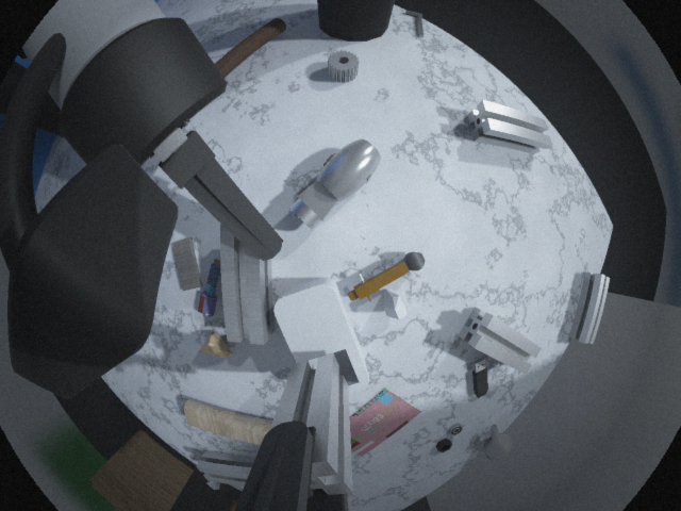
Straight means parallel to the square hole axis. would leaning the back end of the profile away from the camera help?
no
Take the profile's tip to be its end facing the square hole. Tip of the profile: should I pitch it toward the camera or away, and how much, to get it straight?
Away, 3°
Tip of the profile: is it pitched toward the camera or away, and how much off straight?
Toward, 3°
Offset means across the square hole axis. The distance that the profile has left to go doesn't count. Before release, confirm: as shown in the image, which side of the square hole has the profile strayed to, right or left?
Left
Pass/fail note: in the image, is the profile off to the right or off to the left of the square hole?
Off to the left
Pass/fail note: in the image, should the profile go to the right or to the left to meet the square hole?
To the right
